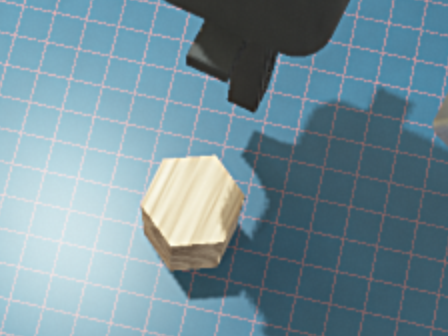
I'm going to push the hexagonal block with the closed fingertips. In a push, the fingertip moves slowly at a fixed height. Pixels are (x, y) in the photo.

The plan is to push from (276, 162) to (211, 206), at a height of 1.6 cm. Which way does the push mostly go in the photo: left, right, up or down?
left

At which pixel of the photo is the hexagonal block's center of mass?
(191, 216)

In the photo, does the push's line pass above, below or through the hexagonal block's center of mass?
Through it

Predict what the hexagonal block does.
It slides along with almost no turn.
